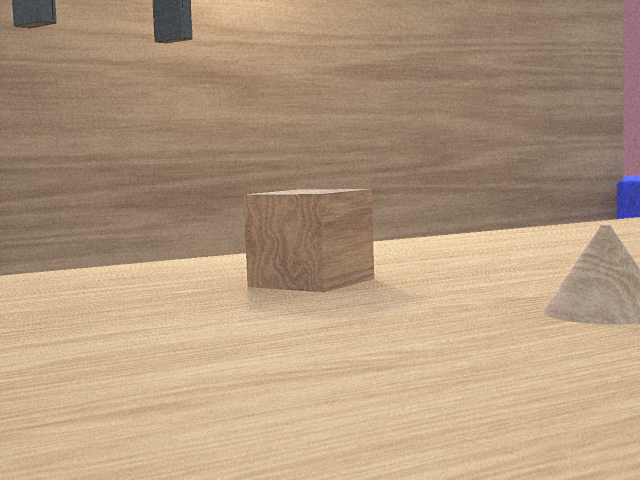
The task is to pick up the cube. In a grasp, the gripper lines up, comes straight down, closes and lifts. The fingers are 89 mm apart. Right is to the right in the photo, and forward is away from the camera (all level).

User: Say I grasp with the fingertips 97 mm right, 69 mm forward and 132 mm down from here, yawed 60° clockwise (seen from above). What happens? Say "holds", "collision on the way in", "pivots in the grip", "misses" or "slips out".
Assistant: holds
